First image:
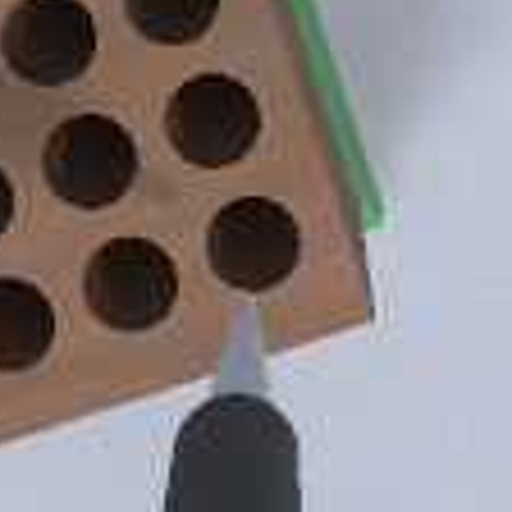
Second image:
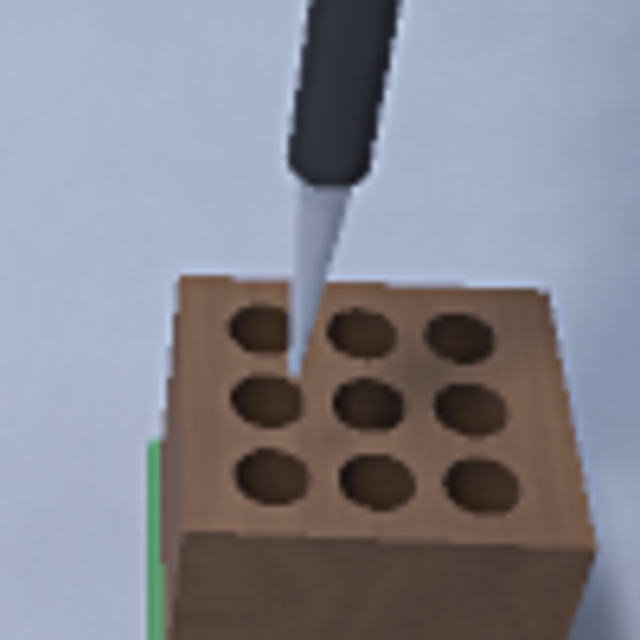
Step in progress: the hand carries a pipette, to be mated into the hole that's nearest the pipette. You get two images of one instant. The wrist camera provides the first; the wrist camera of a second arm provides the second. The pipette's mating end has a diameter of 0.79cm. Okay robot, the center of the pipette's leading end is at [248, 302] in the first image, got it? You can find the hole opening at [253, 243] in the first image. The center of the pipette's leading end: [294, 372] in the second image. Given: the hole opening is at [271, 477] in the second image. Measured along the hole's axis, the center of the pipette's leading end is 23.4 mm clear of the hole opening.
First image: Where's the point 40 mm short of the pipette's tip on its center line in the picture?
[236, 458]

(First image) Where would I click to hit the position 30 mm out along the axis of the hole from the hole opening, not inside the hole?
[246, 330]

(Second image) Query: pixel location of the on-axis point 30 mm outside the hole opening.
[294, 338]

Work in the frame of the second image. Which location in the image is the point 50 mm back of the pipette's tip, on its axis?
[338, 99]

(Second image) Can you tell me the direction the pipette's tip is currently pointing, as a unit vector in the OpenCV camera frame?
[-0.01, 0.69, 0.72]

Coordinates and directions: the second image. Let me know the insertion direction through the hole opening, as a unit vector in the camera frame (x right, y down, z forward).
[-0.01, 0.69, 0.72]

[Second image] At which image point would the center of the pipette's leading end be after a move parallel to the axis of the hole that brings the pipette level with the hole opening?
[276, 478]

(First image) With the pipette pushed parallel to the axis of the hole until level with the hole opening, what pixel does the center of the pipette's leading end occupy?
[253, 237]

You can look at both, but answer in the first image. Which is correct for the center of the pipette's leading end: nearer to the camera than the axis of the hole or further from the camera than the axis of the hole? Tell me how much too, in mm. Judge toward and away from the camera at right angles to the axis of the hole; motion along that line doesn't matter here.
nearer, 0.7 mm
